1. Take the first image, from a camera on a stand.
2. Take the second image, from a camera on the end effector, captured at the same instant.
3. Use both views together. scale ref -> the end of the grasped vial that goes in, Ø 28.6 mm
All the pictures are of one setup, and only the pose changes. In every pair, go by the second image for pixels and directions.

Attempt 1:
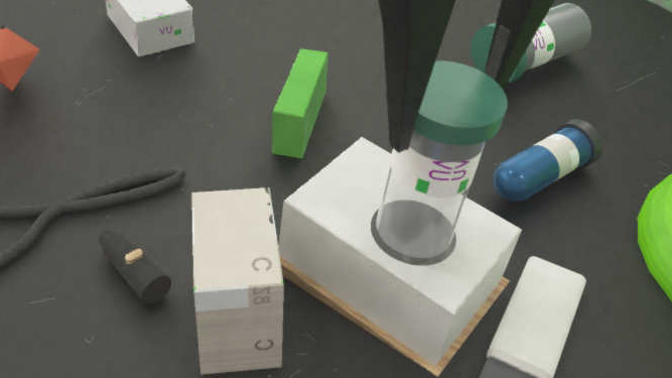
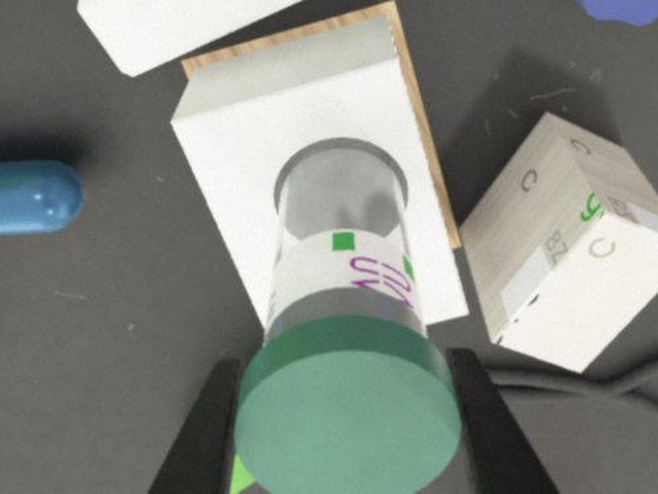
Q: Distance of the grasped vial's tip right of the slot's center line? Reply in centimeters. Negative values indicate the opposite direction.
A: 0.0
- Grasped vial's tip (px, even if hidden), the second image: [341, 199]
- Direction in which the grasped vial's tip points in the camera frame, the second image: [-0.05, -0.42, 0.91]

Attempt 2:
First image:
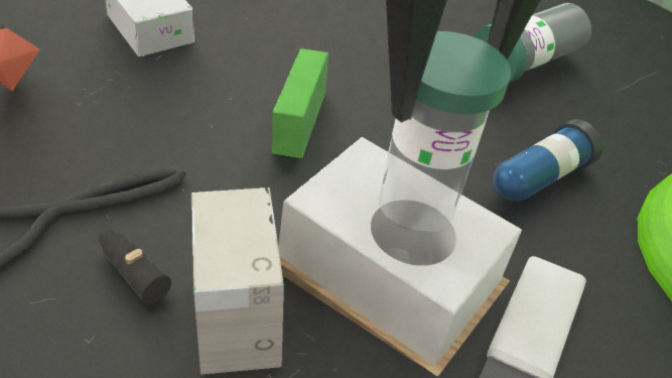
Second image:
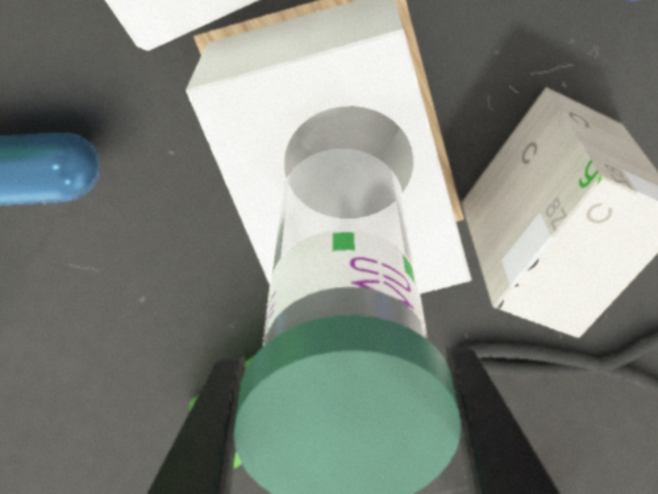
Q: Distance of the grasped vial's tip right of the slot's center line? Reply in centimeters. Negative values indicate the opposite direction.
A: -0.2
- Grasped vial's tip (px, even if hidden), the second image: [341, 199]
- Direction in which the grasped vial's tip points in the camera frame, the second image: [-0.05, -0.42, 0.91]

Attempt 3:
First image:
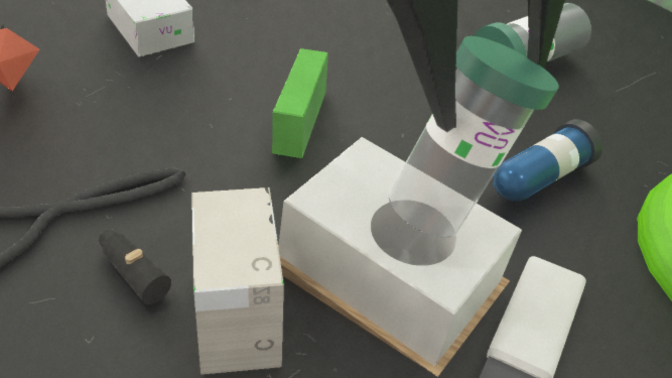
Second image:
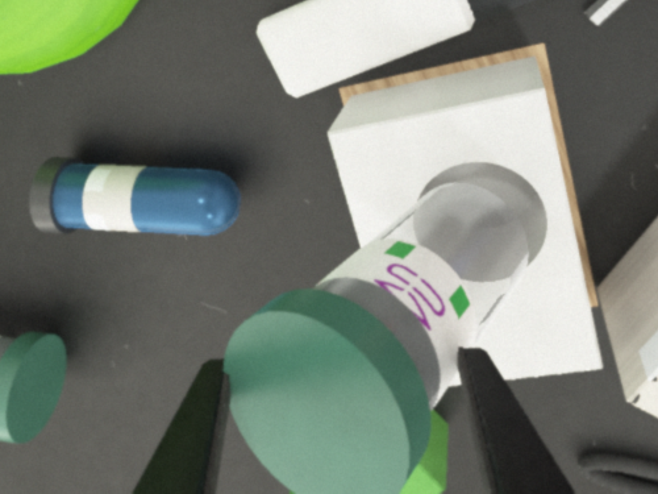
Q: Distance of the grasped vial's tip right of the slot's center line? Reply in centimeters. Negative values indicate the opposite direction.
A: -0.2
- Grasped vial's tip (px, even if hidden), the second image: [469, 239]
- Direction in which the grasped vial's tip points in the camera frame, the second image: [0.50, -0.24, 0.83]

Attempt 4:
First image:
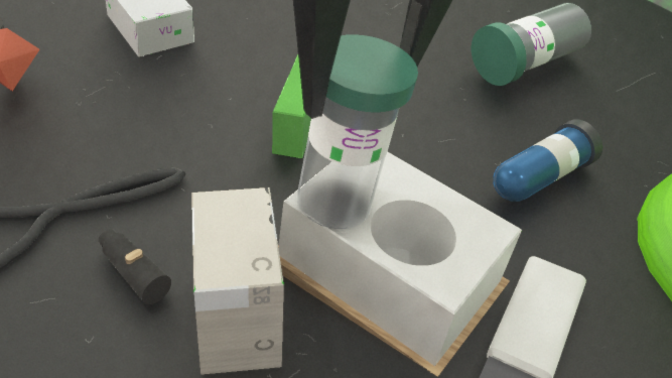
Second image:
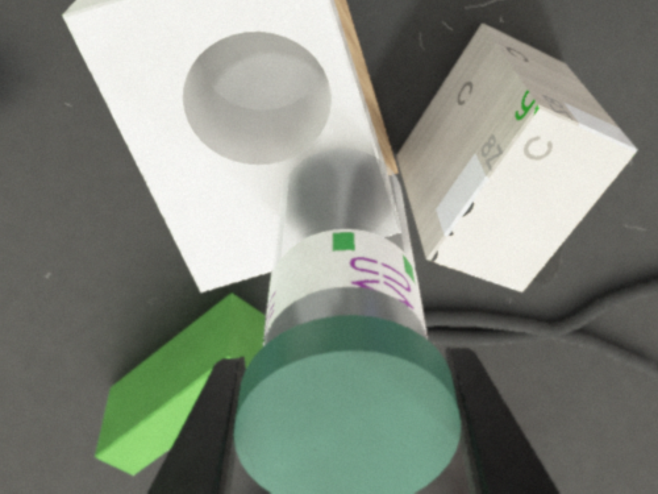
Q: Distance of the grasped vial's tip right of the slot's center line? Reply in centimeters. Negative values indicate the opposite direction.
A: 1.8
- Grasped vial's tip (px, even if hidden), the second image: [341, 199]
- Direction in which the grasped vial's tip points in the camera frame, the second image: [-0.05, -0.42, 0.91]

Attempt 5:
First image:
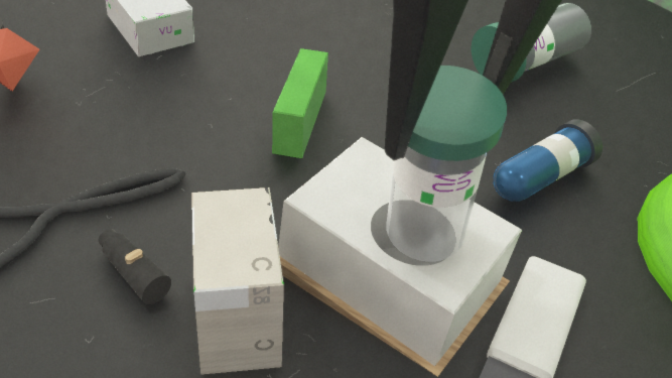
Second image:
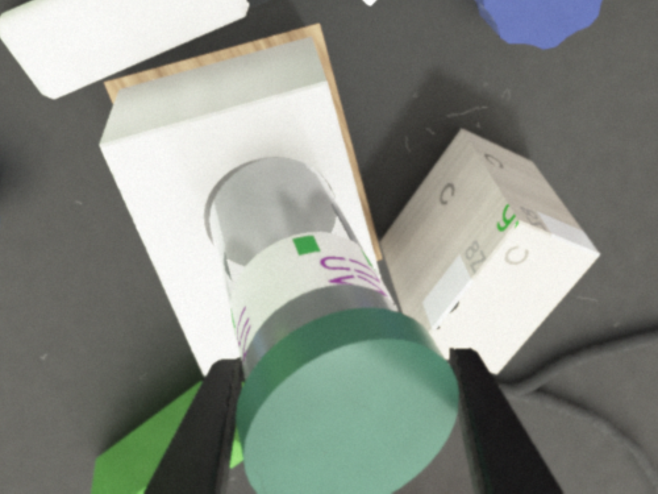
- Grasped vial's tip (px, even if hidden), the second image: [271, 210]
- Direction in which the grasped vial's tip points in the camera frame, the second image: [-0.32, -0.37, 0.87]
